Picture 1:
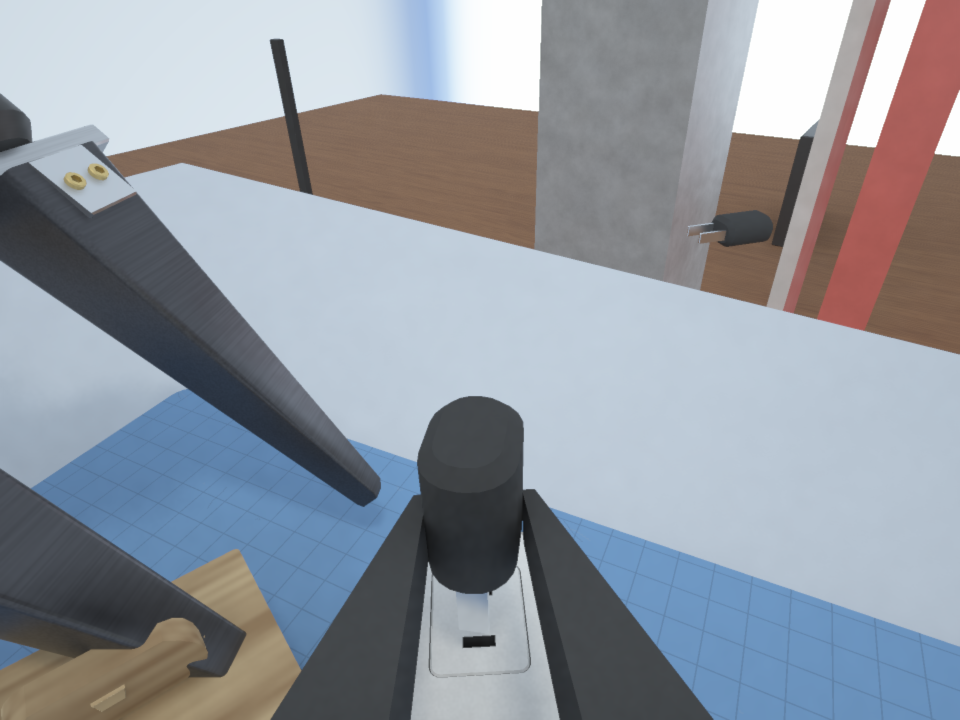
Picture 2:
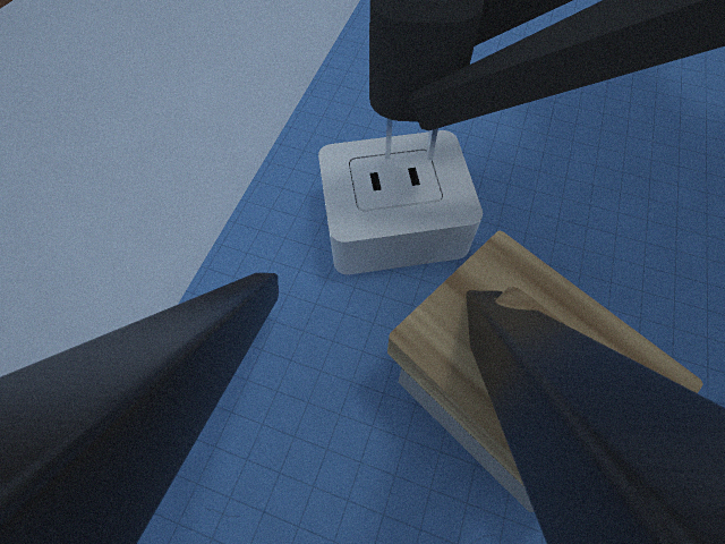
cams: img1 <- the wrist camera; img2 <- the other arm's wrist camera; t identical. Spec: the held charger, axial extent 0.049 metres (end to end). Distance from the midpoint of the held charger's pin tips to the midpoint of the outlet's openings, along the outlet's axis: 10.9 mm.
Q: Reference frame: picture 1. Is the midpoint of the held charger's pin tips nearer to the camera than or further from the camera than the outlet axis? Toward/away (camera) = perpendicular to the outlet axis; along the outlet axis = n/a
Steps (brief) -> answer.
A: Picture 1: tip at x=479, y=602, outlet at x=477, y=615
Picture 2: tip at x=408, y=152, outlet at x=394, y=178
Let g be the gap along the axis, d the offset away from picture 1's camera, and s the offset to the right in picture 1
s ≈ 0.5 mm
In picture 1 it looks 2.6 mm out along the axis: 0.54 g + 0.84 d = 2.6
In picture 2 it looks 8.1 mm out along the axis: 0.64 g - 0.19 d + 0.74 s = 8.1
Solving: g = 10.9 mm, d = -3.9 mm
=> nearer
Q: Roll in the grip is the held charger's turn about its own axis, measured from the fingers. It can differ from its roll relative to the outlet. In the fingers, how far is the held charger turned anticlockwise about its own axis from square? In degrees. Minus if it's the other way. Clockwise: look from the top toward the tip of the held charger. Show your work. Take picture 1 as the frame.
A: Across its tip, its midline runs from x=465, y=600 to x=493, y=604
Square in the fingers, that would run from x=465, y=602 to x=493, y=601
So it's rolled about 12° clockwise
=> -12
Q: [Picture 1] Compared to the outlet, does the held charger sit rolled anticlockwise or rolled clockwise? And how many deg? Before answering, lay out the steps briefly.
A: Across its tip, its midline runs from x=465, y=600 to x=493, y=604
Matched to the outlet, that would run from x=465, y=602 to x=493, y=601
So it's rolled about 12° clockwise
=> clockwise, 12°
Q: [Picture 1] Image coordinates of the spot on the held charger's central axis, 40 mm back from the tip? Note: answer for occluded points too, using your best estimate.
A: x=473, y=468
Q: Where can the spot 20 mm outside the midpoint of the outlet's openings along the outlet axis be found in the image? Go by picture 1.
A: x=475, y=560
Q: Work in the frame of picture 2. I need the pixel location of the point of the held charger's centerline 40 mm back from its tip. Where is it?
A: x=423, y=27
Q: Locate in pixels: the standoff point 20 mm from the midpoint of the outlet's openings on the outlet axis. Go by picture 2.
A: x=398, y=133
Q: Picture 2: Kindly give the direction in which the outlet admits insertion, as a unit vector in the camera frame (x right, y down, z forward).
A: [0.01, 0.47, 0.88]
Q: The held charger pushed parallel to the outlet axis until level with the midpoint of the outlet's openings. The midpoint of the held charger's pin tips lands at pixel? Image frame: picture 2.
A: x=405, y=176
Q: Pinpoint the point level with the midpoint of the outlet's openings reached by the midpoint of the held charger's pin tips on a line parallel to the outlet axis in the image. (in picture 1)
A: x=480, y=630
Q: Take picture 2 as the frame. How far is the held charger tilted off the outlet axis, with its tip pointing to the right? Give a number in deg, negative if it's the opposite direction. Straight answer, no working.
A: 0
